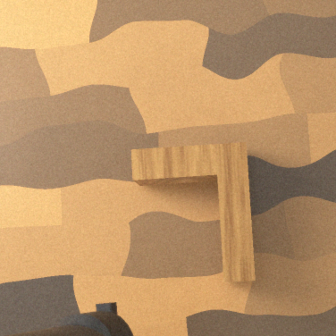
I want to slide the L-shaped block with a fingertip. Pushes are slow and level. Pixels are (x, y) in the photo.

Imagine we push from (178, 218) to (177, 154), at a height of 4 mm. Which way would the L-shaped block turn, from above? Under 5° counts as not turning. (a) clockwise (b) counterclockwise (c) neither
a
